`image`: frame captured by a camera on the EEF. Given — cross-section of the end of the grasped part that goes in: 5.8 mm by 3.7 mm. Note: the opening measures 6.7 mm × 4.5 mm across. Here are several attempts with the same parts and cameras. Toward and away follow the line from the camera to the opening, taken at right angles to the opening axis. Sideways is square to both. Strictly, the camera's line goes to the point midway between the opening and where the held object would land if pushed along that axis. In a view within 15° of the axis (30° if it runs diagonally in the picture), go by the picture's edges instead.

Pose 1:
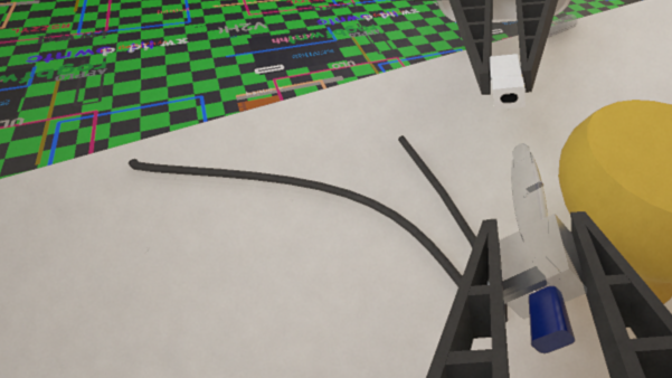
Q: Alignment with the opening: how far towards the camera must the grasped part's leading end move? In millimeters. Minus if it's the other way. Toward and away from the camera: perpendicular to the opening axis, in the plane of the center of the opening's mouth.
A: 0.4
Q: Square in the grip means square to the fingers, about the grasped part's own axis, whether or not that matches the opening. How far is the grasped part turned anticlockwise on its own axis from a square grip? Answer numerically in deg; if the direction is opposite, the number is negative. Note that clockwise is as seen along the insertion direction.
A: 29
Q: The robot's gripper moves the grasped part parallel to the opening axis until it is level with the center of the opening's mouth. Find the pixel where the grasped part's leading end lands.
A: (512, 98)

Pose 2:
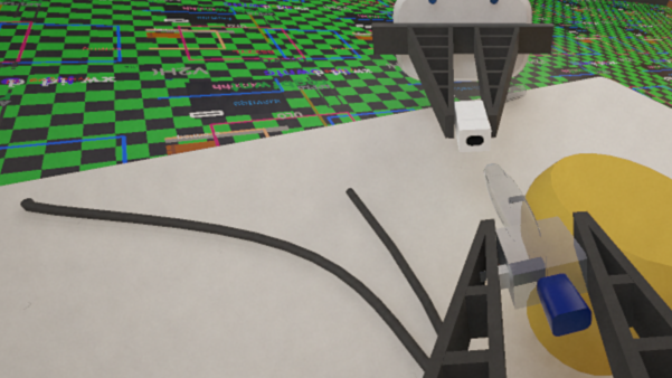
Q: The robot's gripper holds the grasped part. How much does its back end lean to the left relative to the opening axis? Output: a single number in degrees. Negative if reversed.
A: -7
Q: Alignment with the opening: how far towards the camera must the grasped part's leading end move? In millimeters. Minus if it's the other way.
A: -0.4
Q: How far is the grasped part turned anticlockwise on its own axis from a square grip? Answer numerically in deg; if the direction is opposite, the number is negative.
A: -1
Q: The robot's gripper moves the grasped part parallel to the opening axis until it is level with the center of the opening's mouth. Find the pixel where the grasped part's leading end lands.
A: (483, 137)

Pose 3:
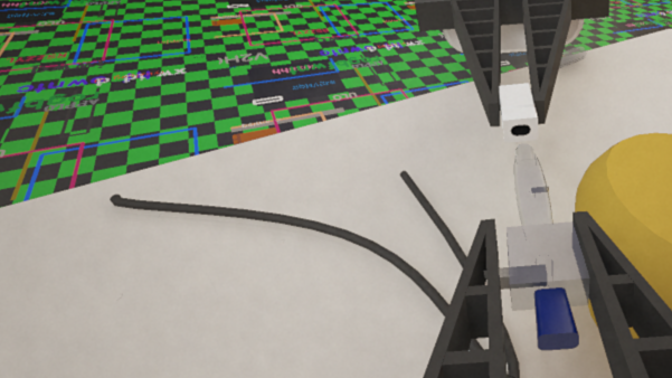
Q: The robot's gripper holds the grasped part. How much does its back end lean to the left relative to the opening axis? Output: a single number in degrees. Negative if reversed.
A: 0
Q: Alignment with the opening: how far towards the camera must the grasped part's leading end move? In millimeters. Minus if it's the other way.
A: 0.0
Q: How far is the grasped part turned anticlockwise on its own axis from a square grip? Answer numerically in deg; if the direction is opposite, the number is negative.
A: 0
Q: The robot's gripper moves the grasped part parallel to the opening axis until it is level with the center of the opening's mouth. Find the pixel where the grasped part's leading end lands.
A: (520, 130)

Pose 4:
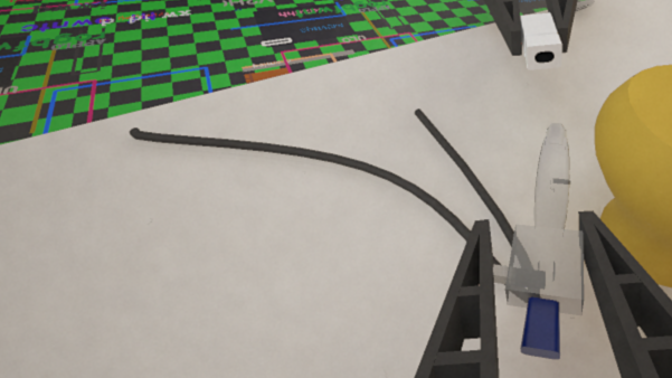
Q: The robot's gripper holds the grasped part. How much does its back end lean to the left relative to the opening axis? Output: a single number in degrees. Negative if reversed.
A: 14
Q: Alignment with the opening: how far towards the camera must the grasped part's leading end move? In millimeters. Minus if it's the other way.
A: 8.7
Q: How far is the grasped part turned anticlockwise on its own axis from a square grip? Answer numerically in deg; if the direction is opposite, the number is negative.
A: 1
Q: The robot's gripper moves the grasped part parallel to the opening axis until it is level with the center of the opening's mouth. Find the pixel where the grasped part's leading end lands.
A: (544, 79)

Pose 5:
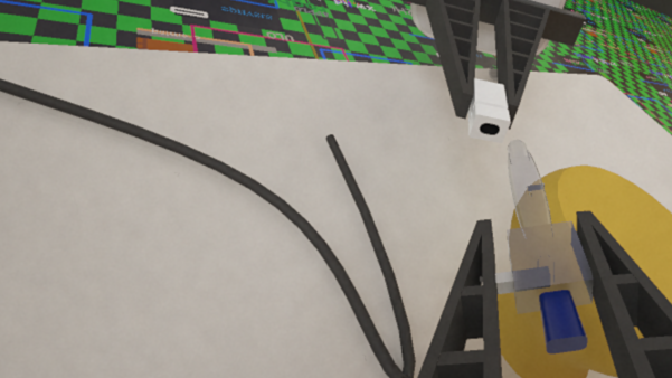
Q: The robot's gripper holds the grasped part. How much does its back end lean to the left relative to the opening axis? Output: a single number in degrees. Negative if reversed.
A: -3
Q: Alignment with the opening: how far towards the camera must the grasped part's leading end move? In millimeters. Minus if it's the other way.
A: 2.4
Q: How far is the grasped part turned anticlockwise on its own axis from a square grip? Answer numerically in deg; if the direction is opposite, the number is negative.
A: 0
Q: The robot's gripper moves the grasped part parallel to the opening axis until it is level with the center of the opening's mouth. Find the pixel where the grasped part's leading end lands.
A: (513, 131)

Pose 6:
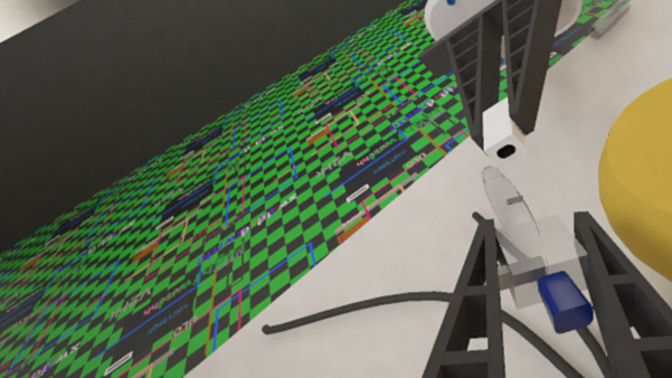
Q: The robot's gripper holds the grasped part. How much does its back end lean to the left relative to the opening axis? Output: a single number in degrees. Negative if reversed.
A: -14
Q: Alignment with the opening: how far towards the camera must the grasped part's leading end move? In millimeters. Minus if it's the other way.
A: 4.1
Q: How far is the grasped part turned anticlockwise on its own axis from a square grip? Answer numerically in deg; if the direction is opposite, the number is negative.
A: 1
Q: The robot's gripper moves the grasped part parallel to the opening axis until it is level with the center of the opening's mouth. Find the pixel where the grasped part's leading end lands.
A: (487, 162)

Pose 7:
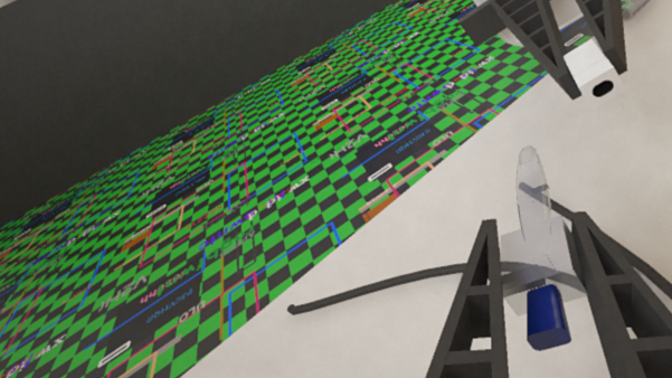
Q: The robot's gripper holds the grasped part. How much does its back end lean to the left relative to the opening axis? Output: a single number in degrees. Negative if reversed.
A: 4
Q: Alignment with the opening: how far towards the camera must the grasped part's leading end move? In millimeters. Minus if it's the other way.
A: 10.3
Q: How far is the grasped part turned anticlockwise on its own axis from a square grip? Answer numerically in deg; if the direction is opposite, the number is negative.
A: 22
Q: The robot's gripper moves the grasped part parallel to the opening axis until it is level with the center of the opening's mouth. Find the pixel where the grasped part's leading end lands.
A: (527, 147)
